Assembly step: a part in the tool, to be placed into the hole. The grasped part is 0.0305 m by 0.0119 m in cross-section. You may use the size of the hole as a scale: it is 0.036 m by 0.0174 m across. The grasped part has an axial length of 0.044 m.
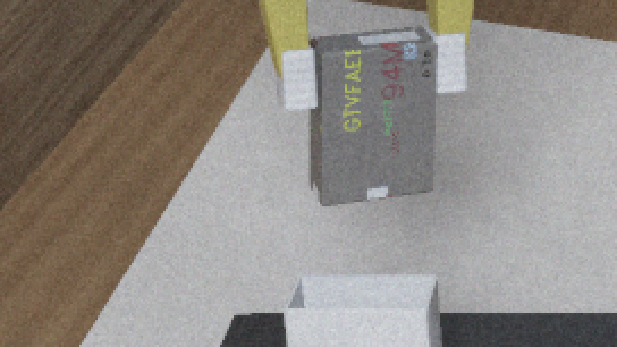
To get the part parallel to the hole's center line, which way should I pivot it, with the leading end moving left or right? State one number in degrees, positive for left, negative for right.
-5
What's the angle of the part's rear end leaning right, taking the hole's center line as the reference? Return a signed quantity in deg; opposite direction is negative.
5
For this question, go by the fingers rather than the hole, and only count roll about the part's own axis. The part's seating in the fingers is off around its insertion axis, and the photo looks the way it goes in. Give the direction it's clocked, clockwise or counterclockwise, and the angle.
counterclockwise, 4°
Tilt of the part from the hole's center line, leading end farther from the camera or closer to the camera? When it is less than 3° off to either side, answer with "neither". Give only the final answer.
neither
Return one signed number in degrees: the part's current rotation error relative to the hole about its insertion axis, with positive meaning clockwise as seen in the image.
-27
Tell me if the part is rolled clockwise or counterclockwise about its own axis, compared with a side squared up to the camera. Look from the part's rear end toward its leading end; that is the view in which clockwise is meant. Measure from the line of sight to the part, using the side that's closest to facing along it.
Counterclockwise
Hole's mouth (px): (361, 292)
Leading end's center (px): (371, 190)
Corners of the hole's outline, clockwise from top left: (301, 276), (432, 276), (422, 307), (288, 308)
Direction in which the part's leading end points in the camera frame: [-0.08, 0.92, 0.39]
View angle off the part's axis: 63°
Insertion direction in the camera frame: [0.02, 0.92, 0.38]
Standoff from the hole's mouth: 29.6 mm
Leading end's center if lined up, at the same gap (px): (352, 193)
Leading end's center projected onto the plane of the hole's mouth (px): (379, 288)
